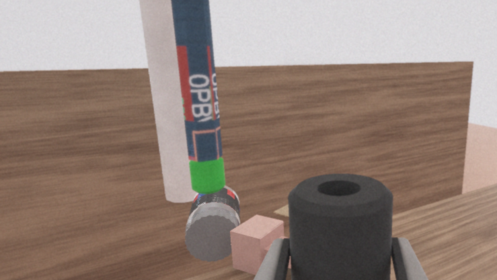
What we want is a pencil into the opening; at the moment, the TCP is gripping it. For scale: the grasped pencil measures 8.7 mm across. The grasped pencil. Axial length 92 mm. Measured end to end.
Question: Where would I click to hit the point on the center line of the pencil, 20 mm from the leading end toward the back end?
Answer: (202, 117)
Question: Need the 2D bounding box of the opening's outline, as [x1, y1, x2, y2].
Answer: [316, 180, 361, 196]
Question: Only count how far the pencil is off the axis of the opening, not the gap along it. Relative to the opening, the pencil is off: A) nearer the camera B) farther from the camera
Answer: A
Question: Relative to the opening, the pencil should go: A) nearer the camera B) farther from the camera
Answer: B
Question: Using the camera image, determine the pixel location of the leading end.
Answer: (209, 189)
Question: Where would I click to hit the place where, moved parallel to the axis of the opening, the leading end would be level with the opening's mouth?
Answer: (210, 206)
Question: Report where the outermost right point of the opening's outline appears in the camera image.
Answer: (360, 186)
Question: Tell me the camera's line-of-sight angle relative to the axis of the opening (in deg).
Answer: 69
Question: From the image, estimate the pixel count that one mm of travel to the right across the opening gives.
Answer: 3.1
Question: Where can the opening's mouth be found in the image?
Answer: (338, 187)
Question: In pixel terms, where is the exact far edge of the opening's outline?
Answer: (335, 180)
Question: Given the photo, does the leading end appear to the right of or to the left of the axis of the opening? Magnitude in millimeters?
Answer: 37.5 mm left
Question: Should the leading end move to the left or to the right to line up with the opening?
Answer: right
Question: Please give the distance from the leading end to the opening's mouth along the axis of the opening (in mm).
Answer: 4.9
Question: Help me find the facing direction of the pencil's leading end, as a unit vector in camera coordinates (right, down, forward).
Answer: [0.00, 0.97, 0.25]
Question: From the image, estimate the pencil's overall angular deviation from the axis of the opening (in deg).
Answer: 0
